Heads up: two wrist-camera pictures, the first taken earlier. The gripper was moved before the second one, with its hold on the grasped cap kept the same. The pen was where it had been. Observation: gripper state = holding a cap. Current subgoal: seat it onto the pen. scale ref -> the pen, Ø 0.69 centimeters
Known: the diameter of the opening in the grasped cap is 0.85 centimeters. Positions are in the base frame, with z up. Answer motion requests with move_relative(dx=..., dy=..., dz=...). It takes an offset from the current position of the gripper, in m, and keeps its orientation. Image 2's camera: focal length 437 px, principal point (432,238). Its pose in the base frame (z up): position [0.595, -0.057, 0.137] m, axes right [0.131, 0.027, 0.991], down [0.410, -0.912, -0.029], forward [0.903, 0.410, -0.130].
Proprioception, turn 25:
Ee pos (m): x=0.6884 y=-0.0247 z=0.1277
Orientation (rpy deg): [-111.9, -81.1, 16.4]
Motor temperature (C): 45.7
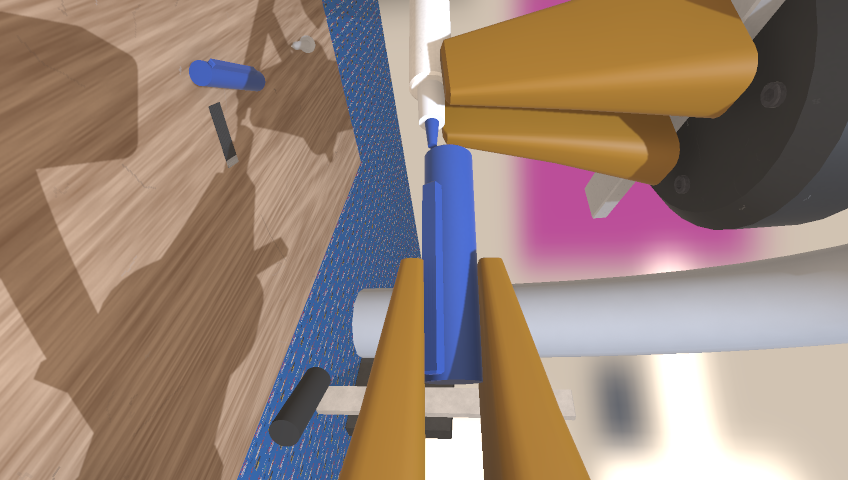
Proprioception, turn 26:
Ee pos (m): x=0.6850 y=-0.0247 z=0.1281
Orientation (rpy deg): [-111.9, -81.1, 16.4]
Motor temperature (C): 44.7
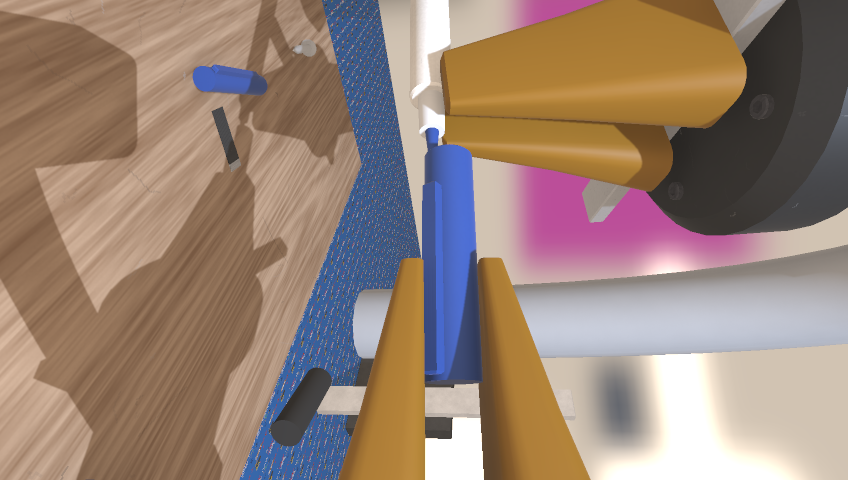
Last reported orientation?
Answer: [-111.9, -81.1, 16.4]
